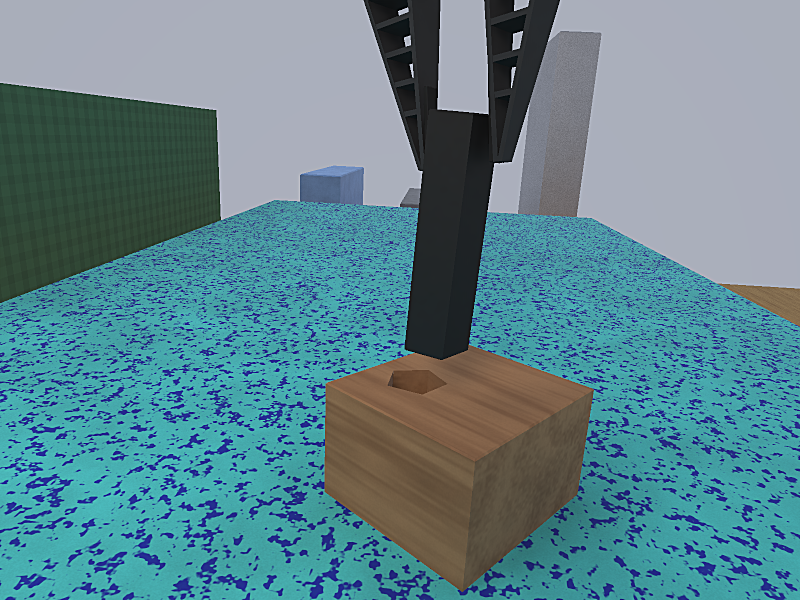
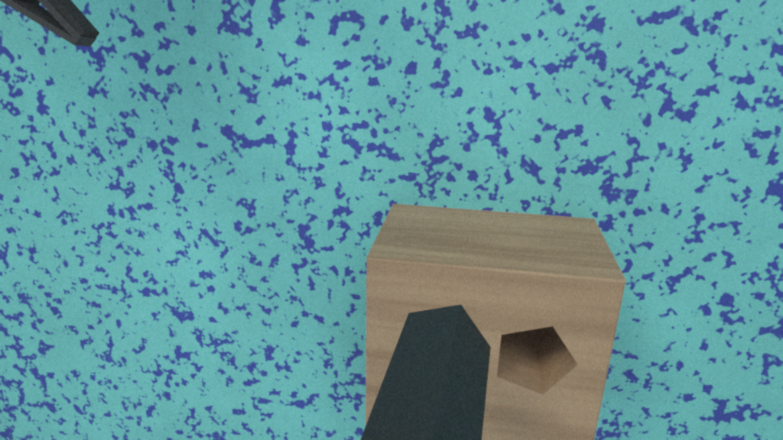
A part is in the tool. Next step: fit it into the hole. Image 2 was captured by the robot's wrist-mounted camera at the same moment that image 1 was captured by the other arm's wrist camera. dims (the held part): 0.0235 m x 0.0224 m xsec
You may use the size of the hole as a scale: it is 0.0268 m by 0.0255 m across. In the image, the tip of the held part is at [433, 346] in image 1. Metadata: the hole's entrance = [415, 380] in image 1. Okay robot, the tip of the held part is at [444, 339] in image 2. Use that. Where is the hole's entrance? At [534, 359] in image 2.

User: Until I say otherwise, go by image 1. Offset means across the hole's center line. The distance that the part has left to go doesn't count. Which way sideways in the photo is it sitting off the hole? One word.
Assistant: right

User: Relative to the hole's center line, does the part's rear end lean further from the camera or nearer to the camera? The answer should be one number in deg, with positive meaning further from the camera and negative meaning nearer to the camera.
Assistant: -2

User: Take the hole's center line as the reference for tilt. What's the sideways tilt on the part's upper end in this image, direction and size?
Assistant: Right, 3°

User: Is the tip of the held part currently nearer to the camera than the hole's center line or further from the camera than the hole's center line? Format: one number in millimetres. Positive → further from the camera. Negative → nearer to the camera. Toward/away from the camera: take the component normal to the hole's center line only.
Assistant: -36.7
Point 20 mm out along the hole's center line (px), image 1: [418, 338]
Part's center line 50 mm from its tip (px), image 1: [450, 210]
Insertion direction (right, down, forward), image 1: [-0.05, 0.96, 0.28]
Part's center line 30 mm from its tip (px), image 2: [426, 413]
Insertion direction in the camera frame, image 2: [0.16, -0.36, 0.92]
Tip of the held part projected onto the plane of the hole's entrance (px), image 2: [451, 287]
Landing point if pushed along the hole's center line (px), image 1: [428, 421]
